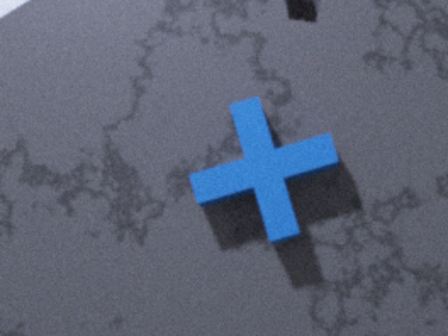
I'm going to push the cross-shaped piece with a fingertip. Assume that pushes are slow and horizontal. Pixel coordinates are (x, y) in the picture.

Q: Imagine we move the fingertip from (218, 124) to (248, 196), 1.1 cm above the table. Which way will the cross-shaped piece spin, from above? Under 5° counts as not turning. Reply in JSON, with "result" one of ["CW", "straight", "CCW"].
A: {"result": "CCW"}
